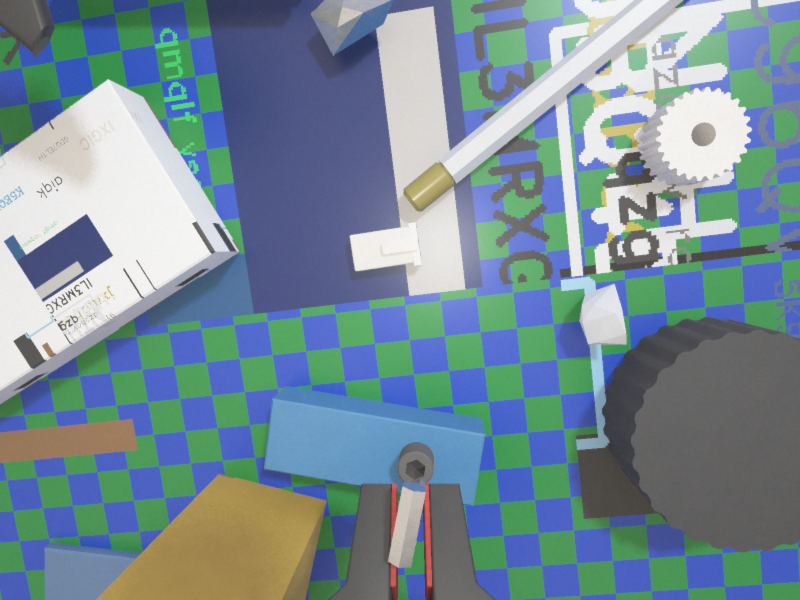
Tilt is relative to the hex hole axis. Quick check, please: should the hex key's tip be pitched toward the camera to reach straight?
Yes
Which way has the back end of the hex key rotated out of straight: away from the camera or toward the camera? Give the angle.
Toward the camera, 7°
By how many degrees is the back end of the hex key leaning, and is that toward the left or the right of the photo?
3°, toward the left.
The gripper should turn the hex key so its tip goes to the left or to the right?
So the tip goes to the left.
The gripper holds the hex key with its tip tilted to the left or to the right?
The tip is tilted to the right.
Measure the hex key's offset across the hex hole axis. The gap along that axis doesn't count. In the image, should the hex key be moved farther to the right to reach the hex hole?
No
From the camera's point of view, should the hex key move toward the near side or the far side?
Toward the near side.
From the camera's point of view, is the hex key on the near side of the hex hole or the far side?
The far side.
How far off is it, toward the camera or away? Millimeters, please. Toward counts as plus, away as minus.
-2 mm
